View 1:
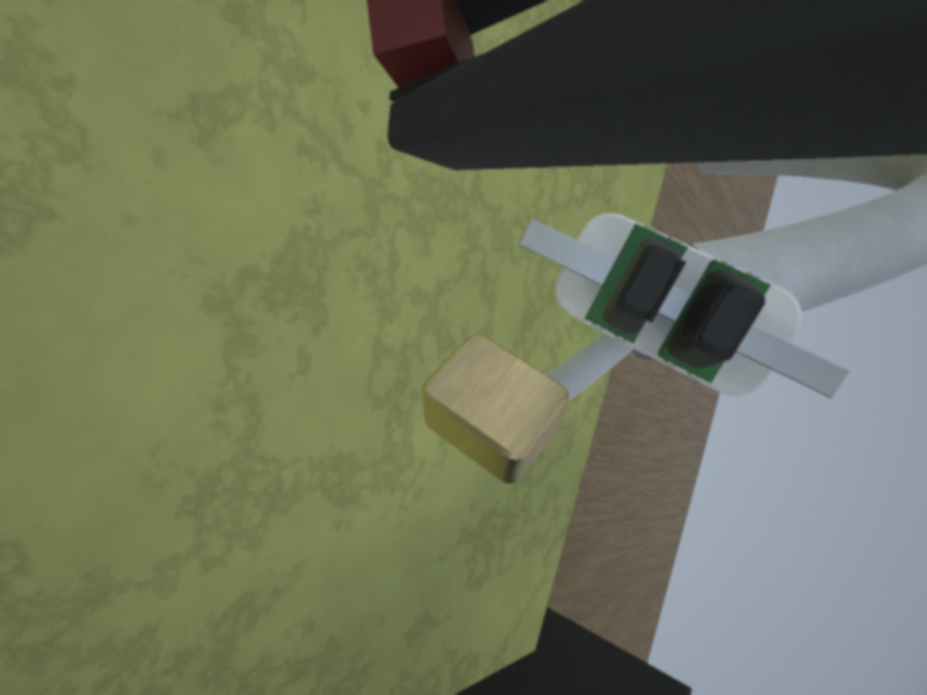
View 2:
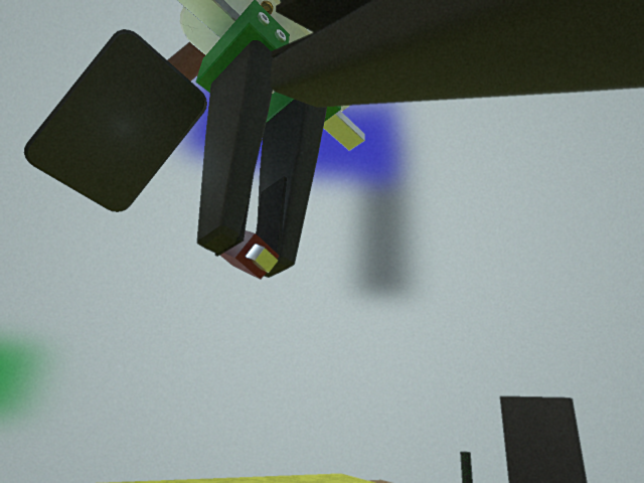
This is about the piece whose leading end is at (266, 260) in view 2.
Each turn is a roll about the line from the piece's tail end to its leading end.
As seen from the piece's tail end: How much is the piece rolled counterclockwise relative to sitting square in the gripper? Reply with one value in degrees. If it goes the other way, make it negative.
+13
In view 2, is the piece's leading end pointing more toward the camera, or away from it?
toward
